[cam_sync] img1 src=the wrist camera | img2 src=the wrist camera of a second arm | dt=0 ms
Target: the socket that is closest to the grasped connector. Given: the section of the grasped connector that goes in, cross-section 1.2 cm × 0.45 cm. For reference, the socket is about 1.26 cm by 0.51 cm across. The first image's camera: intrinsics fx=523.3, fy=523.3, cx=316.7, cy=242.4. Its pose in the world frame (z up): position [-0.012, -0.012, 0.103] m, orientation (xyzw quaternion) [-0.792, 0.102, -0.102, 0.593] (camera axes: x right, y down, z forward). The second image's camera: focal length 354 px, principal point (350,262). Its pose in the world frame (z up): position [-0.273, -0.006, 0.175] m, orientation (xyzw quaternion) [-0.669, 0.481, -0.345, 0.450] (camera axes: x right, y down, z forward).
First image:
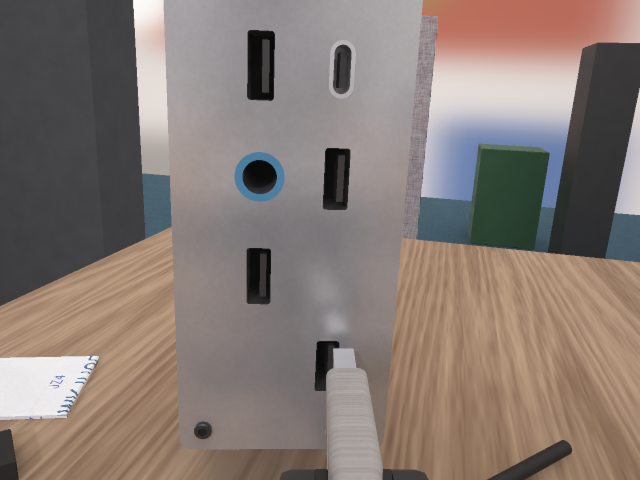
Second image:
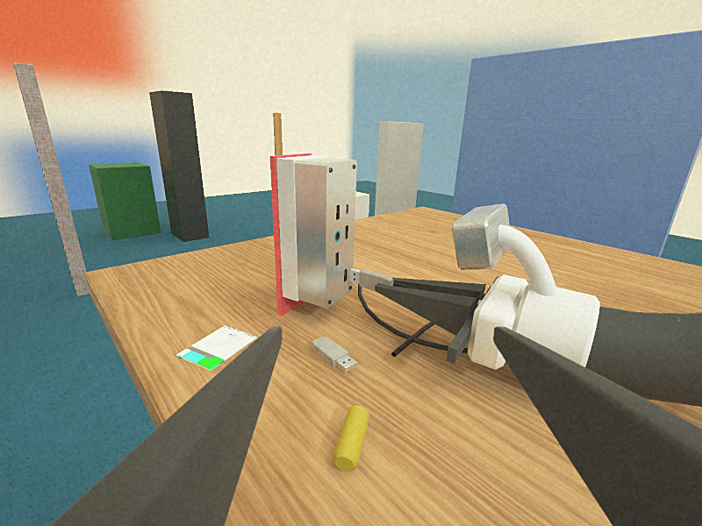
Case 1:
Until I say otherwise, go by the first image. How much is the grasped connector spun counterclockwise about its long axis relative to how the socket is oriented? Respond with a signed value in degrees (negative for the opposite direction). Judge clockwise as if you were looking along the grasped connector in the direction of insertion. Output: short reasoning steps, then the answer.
Across its tip, its midline runs from (332,372) to (353,372)
Matched to the socket, that would run from (332,372) to (353,373)
So it's rolled about 2° counterclockwise
Answer: +2
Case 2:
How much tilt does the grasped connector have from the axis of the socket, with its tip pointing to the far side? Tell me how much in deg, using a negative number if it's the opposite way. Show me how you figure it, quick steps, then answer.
If it were straight, the grasped connector would be seen about 31° from end-on
It's seen about 30° from end-on
Its back end leans 31 - 30 = 1° to the near side, so its tip points to the far side
Answer: +1
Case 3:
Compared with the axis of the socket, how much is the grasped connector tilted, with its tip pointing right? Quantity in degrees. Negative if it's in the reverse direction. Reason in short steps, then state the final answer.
Tip at (342,372)
30 mm back along its center line: (351,467)
If it were straight, that would be at (362,467)
The difference has a component of 11.1 px left
At about 6.1 px/mm, that's 11.1 / 6.1 = 1.8 mm
Its back end leans asin(1.8 / 30) = 3° that way, so its tip points right
Answer: +3
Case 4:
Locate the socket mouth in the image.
(326,366)
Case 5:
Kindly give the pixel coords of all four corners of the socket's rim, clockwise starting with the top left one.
(316,340), (339,341), (336,391), (314,391)
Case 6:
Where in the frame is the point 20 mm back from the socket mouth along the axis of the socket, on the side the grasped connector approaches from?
(335,419)
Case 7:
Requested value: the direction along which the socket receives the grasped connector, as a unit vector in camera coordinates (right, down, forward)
[-0.06, -0.28, 0.96]
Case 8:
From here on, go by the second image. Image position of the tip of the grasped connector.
(350,274)
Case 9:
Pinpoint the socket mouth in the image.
(345,275)
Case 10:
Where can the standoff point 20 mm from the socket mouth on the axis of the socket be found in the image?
(364,280)
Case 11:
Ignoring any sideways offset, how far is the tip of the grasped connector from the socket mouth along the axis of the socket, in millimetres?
3.8 mm
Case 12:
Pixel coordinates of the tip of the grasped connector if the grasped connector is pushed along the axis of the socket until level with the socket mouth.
(347,273)
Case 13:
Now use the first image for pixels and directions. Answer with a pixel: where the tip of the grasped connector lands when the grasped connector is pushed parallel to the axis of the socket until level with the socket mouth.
(341,364)
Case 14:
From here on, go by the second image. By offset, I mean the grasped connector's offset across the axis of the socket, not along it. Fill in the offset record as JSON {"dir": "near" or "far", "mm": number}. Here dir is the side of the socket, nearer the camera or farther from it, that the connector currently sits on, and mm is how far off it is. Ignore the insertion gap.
{"dir": "far", "mm": 2.6}
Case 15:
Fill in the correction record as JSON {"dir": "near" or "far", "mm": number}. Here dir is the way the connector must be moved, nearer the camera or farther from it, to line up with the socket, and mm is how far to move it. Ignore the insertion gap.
{"dir": "near", "mm": 2.6}
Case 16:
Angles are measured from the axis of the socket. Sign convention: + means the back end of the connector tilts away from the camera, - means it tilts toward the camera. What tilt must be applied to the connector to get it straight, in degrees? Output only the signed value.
+3
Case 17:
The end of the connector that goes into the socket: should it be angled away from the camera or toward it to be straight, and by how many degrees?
Toward the camera, 3°
